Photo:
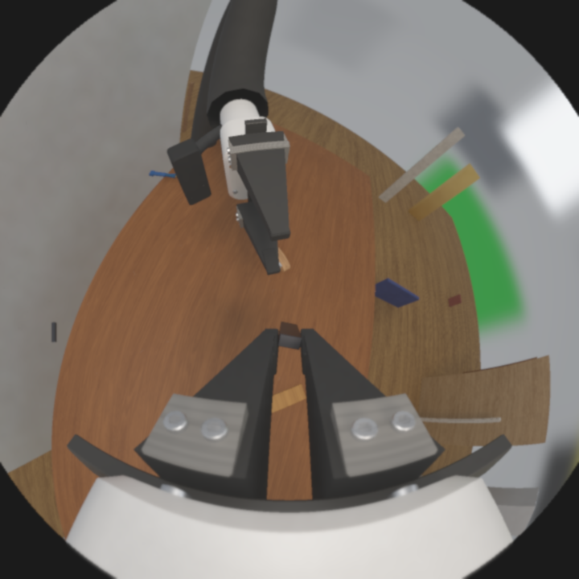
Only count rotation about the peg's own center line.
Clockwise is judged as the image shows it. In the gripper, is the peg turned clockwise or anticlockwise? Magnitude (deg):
clockwise, 12°

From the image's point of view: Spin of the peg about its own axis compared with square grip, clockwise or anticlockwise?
clockwise

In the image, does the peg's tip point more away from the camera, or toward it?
away
